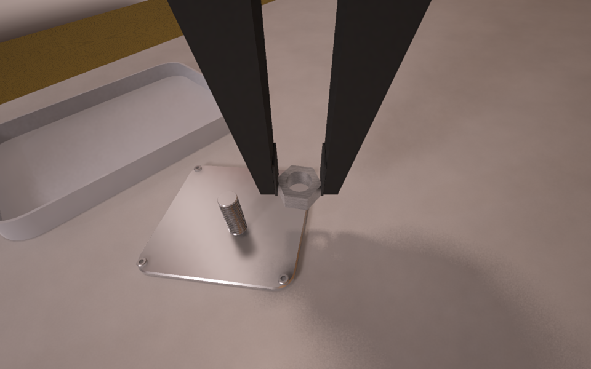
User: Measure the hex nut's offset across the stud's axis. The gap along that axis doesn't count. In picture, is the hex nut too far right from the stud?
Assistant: Yes
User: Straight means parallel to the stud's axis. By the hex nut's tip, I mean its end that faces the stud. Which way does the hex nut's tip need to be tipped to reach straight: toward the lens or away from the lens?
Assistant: Toward the lens, by 9°.
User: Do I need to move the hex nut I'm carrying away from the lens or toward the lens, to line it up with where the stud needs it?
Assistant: I need to move it away from the lens.
